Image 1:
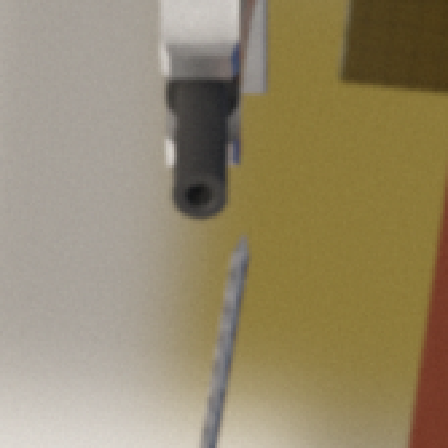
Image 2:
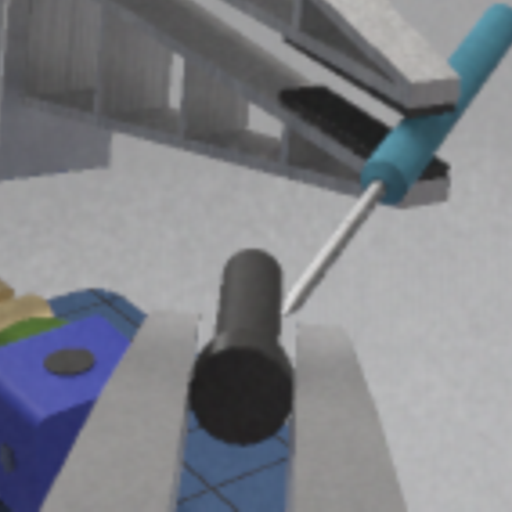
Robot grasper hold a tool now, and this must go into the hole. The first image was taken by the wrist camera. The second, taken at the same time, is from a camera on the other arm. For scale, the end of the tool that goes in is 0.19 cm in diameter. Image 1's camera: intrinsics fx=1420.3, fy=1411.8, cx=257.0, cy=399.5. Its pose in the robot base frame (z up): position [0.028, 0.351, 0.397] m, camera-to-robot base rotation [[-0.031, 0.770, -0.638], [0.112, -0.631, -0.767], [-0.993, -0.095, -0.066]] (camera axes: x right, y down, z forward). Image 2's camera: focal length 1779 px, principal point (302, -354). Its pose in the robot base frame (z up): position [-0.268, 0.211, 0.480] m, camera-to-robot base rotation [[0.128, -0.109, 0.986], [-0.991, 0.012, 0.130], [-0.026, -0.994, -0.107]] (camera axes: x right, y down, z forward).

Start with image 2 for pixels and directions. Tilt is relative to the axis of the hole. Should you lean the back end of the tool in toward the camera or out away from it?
away
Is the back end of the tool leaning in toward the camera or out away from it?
toward
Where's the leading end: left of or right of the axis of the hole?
Right
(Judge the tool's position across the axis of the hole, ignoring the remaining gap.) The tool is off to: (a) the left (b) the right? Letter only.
b
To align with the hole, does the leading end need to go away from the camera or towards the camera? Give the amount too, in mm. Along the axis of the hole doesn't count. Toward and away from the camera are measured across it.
5 mm towards
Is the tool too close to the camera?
No.
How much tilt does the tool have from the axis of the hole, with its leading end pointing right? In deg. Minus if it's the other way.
-21
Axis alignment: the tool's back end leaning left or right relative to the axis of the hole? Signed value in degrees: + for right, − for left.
21
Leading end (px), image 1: (244, 234)
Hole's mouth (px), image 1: (200, 196)
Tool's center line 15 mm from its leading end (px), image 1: (224, 350)
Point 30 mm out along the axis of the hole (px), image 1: (196, 376)
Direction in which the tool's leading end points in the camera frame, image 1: [0.14, -0.90, 0.41]
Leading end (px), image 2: (283, 316)
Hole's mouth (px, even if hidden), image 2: (252, 278)
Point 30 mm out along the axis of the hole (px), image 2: (262, 172)
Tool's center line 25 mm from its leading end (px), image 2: (366, 205)
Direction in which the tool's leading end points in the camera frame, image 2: [-0.39, 0.19, -0.90]
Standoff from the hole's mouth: 2 mm
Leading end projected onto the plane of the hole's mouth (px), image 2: (282, 327)
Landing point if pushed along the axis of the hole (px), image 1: (244, 222)
